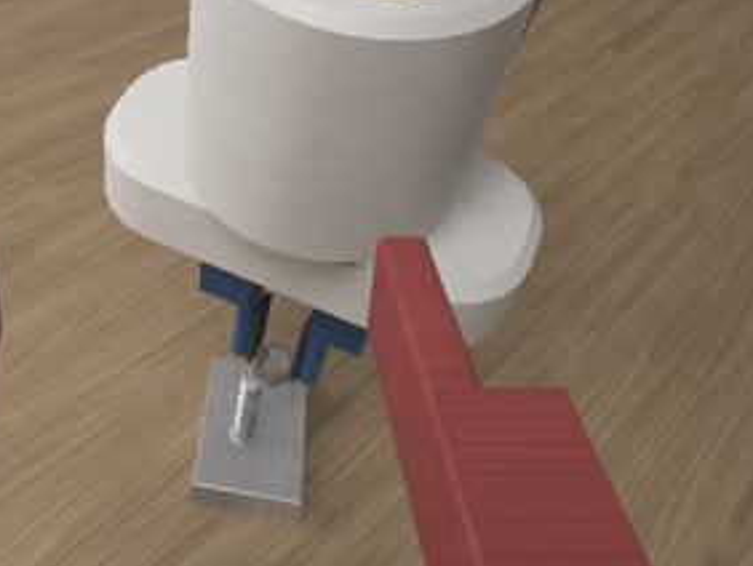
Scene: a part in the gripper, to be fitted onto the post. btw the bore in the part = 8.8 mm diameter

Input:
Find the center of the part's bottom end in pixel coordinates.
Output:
(272, 369)
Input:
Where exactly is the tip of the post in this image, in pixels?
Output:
(253, 379)
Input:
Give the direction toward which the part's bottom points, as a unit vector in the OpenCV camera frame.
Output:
[-0.05, 0.63, 0.77]
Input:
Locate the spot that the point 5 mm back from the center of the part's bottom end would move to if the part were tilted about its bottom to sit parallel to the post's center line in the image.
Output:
(275, 359)
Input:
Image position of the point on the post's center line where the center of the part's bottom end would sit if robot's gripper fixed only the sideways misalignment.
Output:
(257, 361)
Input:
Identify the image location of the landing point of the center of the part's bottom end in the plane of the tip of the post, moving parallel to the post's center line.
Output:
(268, 387)
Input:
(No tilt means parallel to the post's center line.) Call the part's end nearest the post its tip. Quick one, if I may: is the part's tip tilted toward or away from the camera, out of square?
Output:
Away
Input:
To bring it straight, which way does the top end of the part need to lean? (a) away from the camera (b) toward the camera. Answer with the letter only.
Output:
a
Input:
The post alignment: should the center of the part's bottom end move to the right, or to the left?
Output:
left
